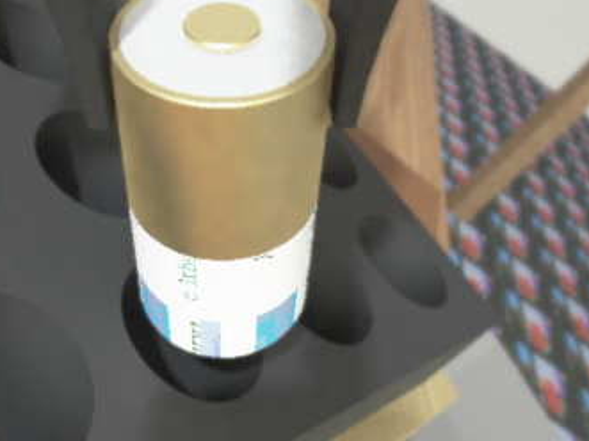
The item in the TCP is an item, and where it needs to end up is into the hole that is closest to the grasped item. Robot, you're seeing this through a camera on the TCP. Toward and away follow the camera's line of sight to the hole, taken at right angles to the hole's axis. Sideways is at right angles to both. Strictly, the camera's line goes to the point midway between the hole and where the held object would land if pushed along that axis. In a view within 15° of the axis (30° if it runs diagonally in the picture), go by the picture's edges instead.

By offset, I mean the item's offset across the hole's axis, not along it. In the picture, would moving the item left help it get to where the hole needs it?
No
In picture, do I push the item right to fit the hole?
Yes
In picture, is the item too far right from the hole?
No
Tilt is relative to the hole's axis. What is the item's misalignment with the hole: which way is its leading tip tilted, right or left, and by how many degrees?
Right, 23 degrees
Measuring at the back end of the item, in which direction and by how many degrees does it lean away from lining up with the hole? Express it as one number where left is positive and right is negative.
+23°
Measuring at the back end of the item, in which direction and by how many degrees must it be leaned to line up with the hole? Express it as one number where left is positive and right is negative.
-23°
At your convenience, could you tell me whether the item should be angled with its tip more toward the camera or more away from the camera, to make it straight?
Toward
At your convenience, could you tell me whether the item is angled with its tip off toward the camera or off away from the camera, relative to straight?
Away
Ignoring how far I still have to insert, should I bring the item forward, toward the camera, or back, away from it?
I should bring it forward.
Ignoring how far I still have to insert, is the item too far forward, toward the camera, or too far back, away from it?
It's too far back.
